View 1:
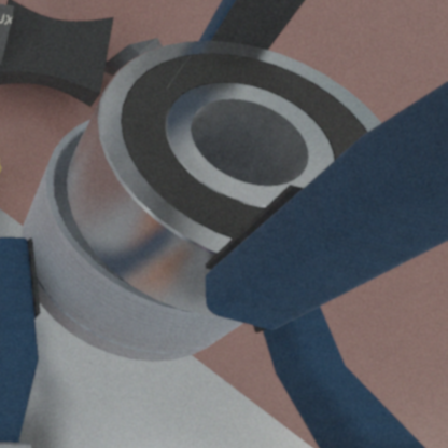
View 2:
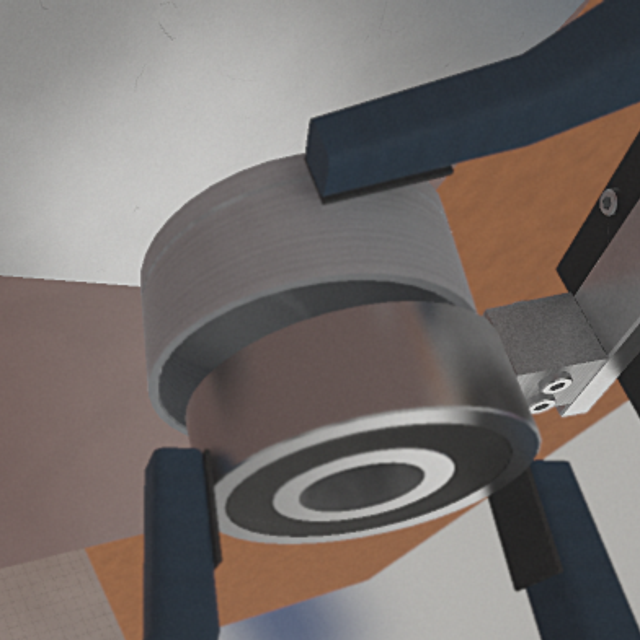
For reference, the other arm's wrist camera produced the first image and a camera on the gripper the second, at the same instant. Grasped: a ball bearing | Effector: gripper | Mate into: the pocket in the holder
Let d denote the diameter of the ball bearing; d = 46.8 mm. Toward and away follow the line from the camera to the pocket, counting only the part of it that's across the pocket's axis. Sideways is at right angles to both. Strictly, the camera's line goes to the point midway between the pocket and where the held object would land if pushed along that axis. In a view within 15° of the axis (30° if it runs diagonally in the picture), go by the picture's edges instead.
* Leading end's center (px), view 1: [192, 200]
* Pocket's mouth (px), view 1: [173, 198]
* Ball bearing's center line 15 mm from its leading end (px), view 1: [243, 146]
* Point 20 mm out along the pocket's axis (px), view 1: [234, 121]
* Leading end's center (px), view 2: [333, 395]
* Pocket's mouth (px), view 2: [304, 377]
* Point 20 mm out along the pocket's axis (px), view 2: [325, 488]
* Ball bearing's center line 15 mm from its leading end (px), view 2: [357, 480]
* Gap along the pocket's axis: 4.3 mm
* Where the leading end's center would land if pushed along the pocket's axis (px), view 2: [329, 373]
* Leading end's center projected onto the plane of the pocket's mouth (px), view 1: [181, 214]
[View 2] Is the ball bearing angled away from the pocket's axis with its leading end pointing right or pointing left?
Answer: Left
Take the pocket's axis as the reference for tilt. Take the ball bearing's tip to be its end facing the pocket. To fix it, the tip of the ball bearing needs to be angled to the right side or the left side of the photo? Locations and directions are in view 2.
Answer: It needs to be angled to the right side.
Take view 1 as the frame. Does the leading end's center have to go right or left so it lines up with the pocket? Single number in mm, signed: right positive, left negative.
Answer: -2.8
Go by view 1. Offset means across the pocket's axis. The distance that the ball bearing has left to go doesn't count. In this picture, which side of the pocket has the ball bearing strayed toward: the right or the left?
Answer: It has strayed toward the right.
